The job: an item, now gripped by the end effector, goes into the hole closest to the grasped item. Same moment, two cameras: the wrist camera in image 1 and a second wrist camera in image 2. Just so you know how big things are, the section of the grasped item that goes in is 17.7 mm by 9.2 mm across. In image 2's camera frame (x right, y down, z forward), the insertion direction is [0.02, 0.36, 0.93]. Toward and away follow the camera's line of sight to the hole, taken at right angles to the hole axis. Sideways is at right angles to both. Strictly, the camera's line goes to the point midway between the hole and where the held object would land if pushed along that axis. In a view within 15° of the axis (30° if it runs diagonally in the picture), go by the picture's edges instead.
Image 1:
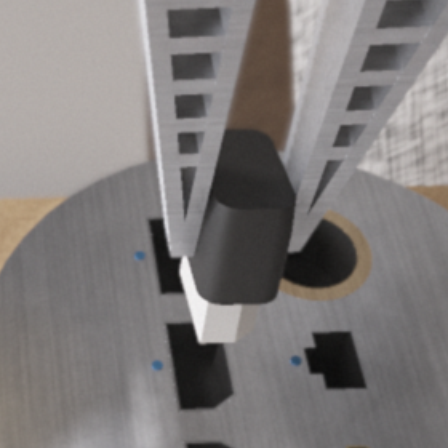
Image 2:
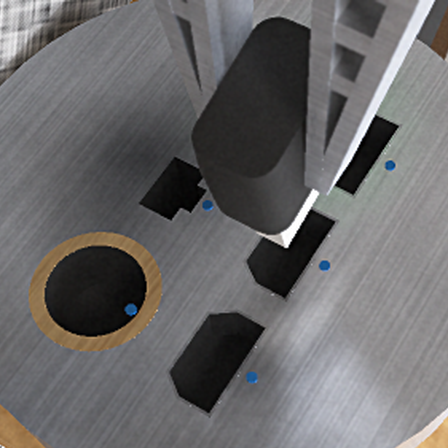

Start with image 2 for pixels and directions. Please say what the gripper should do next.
Swing the item's rear end 7 degrees to the right and 11 degrees further from the camera, pivoting on its tip. Then push it straight in.
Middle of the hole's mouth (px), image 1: [200, 364]
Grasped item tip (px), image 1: [217, 306]
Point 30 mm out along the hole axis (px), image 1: [230, 262]
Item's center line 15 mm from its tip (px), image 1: [230, 236]
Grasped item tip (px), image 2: [289, 189]
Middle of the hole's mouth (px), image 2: [287, 247]
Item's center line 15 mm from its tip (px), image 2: [277, 145]
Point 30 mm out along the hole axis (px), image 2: [290, 142]
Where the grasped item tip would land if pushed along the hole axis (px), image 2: [287, 246]
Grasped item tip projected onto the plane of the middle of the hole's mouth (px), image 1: [200, 365]
